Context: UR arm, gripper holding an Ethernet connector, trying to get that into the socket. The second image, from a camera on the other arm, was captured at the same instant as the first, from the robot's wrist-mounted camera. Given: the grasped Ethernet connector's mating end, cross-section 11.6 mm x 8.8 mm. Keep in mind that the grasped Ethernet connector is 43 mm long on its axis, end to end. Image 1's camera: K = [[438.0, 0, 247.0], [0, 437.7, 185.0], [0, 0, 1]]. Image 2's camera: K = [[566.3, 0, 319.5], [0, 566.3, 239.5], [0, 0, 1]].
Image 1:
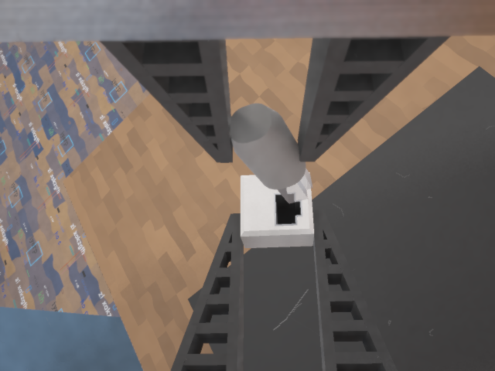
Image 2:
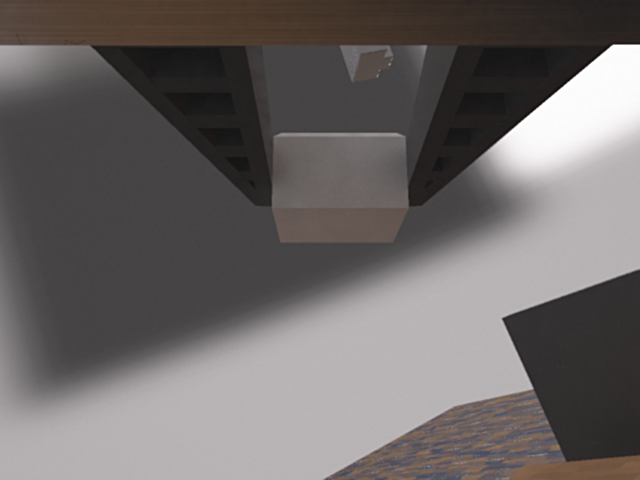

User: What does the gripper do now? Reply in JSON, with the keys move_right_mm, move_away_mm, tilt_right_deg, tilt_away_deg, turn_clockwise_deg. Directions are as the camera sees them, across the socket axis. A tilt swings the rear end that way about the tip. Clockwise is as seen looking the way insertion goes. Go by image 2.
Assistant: {"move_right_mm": -4.1, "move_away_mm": -0.2, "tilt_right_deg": 16, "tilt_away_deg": 2, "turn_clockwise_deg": 6}
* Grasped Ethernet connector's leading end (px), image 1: (295, 185)
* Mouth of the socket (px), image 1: (285, 208)
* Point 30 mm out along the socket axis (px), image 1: (282, 175)
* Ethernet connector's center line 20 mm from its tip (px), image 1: (277, 160)
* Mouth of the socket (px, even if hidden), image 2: (353, 149)
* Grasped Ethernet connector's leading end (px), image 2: (369, 66)
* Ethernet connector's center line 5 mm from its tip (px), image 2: (363, 49)
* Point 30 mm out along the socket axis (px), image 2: (351, 35)
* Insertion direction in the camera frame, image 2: [0.00, 0.96, -0.27]
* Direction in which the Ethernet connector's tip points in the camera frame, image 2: [0.27, 0.93, -0.26]
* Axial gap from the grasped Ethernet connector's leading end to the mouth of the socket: 21.3 mm
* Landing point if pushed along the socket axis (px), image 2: (371, 149)
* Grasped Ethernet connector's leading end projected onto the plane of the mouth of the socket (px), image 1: (296, 208)
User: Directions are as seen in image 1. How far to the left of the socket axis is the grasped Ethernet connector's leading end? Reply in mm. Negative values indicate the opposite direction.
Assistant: -4.1
